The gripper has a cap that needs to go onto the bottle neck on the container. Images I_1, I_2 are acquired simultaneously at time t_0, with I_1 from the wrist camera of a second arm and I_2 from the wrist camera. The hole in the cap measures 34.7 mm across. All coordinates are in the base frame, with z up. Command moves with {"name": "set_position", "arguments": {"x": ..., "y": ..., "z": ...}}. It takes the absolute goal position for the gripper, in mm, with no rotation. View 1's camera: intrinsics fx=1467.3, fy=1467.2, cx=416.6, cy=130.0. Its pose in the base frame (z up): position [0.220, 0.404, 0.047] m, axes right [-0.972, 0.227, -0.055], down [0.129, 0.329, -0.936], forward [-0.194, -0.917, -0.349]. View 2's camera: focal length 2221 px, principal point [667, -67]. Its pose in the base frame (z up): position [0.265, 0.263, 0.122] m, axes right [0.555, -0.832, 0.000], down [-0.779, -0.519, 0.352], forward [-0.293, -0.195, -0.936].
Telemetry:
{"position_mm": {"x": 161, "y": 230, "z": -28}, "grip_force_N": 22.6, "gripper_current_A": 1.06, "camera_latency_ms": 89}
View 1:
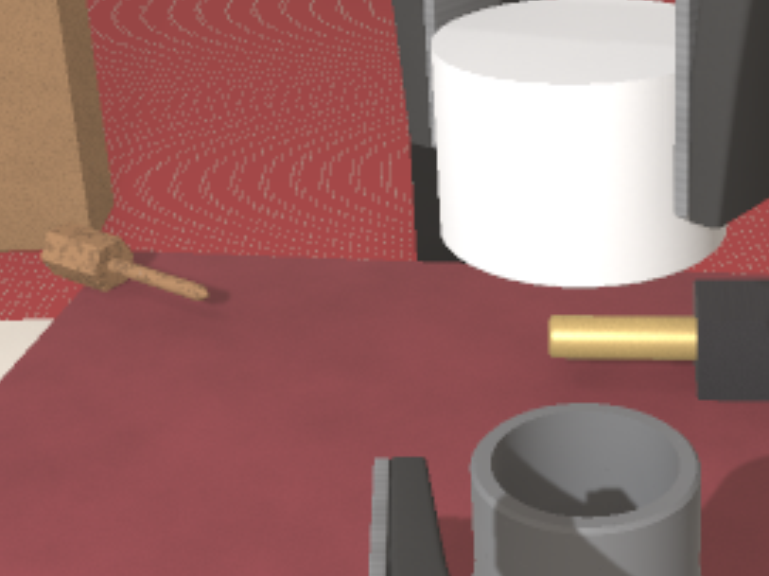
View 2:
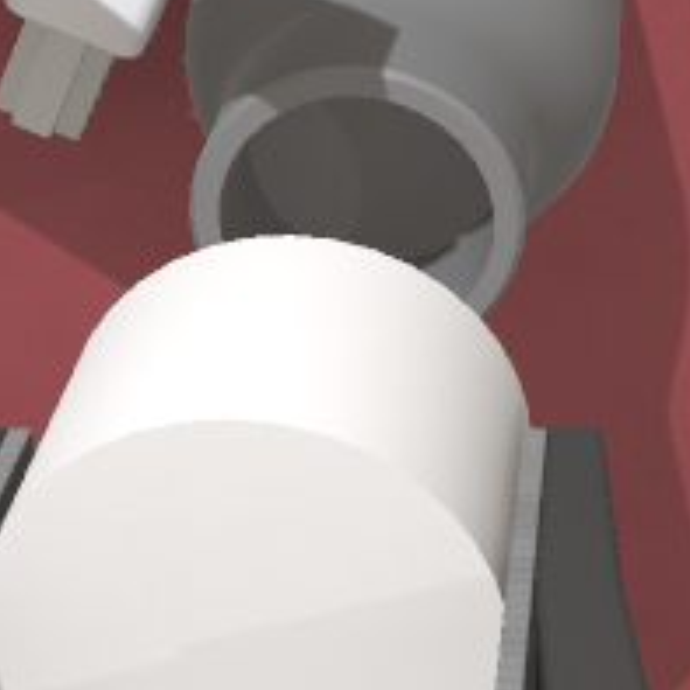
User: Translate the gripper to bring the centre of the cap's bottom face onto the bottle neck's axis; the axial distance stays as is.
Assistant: {"name": "set_position", "arguments": {"x": 161, "y": 230, "z": -28}}
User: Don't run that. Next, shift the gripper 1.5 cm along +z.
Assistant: {"name": "set_position", "arguments": {"x": 161, "y": 230, "z": -13}}
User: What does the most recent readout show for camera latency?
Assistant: 89 ms
